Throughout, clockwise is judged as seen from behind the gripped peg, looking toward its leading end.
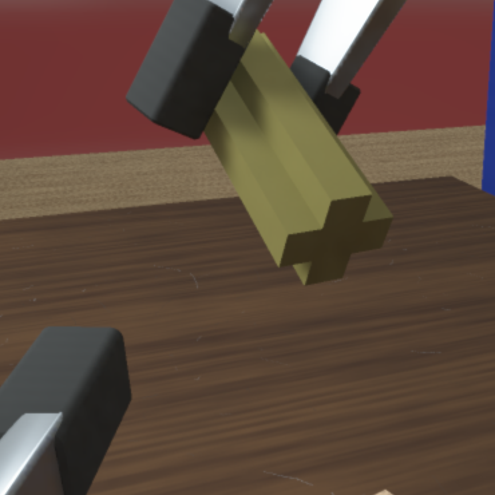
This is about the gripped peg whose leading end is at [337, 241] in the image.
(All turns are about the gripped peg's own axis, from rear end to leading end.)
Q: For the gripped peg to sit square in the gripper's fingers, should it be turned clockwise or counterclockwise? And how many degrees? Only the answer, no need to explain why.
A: 29.8° counterclockwise
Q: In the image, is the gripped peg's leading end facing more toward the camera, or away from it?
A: toward
